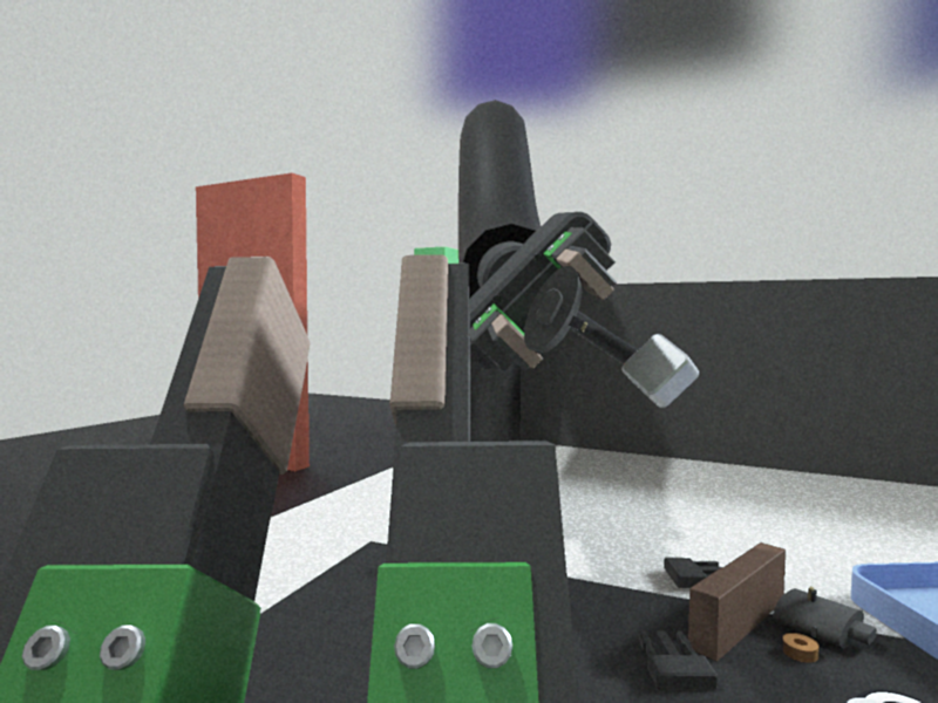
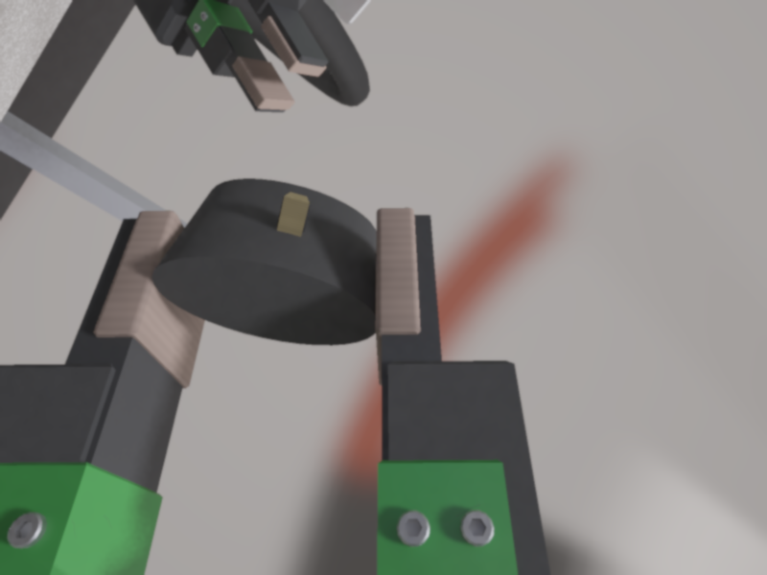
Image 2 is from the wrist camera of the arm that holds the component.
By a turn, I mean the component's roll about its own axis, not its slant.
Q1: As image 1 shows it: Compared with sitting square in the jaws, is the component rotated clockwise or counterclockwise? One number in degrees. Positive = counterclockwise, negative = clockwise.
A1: 18.6
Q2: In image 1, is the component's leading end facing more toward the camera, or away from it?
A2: toward
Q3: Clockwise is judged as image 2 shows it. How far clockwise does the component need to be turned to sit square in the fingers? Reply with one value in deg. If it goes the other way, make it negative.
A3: -18.6
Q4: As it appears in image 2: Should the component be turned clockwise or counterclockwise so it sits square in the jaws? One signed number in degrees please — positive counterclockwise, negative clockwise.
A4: 18.6
